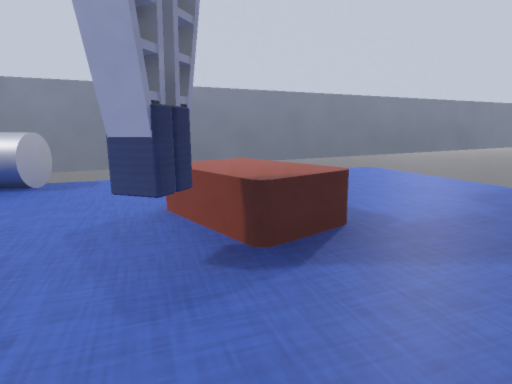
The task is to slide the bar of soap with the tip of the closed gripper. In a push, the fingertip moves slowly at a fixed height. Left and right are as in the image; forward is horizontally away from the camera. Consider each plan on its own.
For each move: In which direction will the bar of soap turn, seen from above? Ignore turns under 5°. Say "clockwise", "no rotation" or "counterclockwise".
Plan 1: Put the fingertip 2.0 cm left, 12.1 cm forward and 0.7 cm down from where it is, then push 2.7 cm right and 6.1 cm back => counterclockwise
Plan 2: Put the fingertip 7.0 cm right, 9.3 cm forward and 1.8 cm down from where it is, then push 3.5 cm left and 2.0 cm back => counterclockwise
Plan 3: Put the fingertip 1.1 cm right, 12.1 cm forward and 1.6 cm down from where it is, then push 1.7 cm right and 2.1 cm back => clockwise
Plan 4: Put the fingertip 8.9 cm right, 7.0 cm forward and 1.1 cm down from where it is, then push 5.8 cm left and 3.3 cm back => clockwise
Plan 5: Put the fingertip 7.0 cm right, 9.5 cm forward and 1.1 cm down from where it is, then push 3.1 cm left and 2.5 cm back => no rotation
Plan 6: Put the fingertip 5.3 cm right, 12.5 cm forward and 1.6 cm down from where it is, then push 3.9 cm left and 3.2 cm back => counterclockwise
